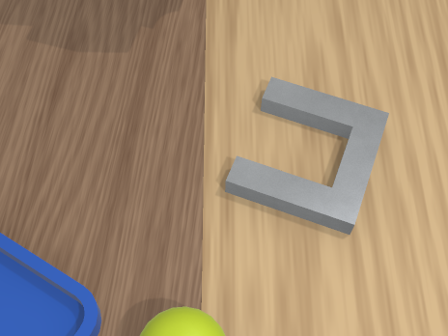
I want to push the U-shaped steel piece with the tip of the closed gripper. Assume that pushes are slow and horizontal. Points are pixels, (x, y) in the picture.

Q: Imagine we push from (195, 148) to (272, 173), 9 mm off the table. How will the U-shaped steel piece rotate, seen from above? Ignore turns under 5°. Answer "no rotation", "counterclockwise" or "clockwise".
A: counterclockwise
